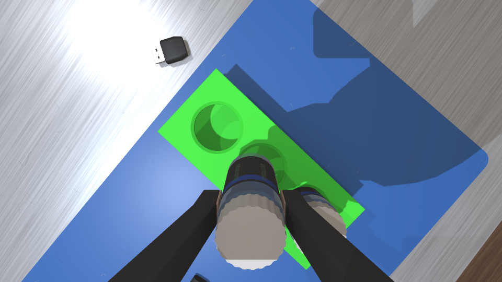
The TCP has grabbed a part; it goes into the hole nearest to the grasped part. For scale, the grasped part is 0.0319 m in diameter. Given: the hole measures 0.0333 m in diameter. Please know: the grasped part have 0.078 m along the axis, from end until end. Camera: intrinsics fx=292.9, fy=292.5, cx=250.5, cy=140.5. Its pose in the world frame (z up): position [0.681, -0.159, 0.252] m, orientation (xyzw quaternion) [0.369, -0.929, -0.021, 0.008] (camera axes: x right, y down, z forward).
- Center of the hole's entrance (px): (261, 169)
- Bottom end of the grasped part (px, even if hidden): (251, 174)
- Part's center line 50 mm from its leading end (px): (250, 208)
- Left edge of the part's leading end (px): (230, 174)
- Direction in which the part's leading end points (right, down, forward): [0.00, -0.24, 0.97]
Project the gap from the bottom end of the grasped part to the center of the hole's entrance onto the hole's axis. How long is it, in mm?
Unclear from nearly end-on: roughly 2 to 24 mm. A side view would help.
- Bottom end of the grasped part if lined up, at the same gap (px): (261, 171)
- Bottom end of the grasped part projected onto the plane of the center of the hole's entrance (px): (251, 172)
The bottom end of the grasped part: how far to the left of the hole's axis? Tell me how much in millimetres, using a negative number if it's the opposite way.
7.1
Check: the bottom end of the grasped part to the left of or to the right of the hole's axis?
Left
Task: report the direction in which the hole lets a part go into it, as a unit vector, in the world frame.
[0.00, 0.00, -1.00]
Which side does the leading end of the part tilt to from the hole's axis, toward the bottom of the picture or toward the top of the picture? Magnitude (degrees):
Up, 11°
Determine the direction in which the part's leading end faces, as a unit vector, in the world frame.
[0.13, -0.14, -0.98]
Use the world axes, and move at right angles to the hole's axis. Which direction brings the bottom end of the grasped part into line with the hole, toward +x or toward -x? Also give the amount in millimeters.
-x, 3.6 mm
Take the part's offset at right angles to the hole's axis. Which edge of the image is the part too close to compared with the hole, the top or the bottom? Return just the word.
bottom
